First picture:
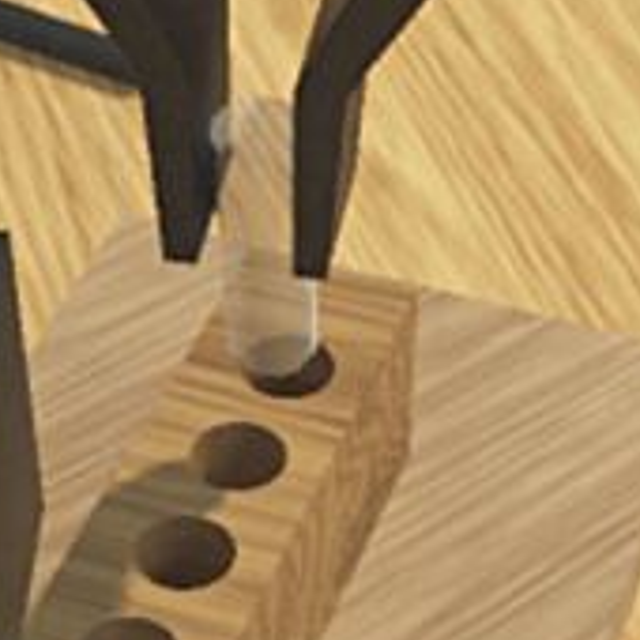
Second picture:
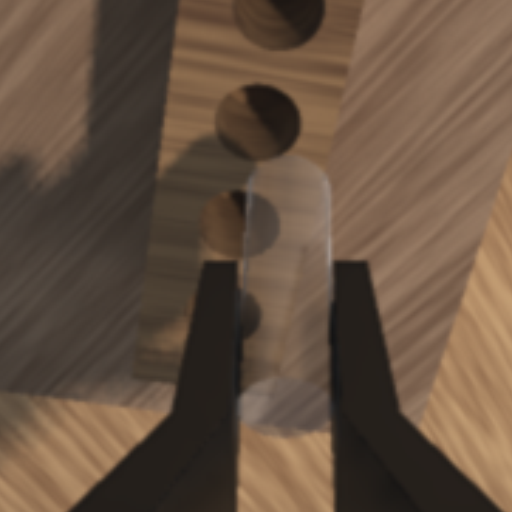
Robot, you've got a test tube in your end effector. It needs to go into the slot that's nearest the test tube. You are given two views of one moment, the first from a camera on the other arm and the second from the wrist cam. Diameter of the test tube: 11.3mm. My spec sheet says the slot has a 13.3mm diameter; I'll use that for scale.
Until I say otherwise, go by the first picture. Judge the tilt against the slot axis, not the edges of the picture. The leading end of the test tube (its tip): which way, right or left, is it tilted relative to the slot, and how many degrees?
Right, 2°
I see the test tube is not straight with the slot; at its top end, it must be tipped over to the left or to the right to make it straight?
It must be tipped to the right.
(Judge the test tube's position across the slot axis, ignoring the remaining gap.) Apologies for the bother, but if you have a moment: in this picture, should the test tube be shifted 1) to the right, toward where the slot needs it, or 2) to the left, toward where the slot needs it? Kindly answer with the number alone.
2
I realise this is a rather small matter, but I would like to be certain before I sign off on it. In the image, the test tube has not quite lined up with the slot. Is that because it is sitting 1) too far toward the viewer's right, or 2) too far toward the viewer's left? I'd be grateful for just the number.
1
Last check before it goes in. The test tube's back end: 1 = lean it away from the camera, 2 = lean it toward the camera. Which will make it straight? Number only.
1
